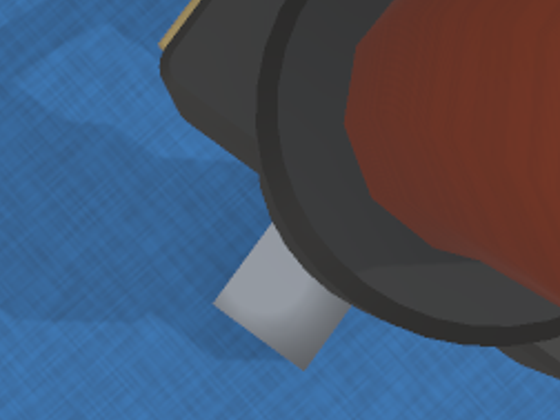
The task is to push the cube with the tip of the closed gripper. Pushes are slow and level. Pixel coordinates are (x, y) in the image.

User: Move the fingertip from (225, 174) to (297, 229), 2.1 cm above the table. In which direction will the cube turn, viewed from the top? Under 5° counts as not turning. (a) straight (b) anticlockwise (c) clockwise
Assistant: c

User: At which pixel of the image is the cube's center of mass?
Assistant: (289, 290)

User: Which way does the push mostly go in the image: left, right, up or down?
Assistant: right
